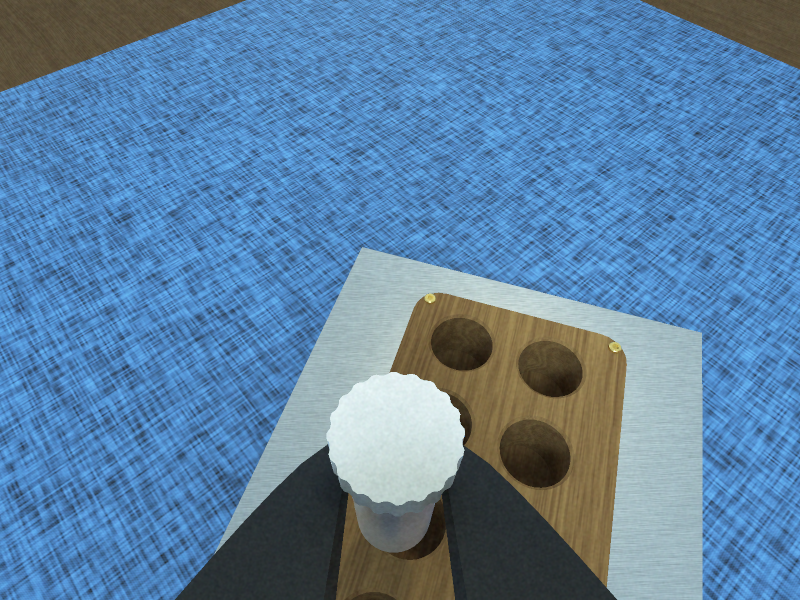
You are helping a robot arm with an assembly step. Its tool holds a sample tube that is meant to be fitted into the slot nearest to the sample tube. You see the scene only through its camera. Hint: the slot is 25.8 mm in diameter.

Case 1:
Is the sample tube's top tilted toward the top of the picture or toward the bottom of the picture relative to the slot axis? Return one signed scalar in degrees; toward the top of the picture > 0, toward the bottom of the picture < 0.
0
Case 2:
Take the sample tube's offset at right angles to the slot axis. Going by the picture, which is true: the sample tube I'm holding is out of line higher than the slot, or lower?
lower
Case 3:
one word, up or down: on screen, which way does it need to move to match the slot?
up
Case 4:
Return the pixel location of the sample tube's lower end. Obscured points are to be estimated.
(393, 513)
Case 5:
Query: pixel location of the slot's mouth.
(409, 518)
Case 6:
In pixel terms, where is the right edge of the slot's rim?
(446, 518)
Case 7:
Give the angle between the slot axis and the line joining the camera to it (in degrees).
13°
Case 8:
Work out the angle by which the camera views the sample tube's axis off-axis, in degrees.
13°
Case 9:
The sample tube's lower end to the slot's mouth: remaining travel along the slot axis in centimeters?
Hard to tell from nearly end-on: about 1.7 to 3.7 cm. A look from the side would help.
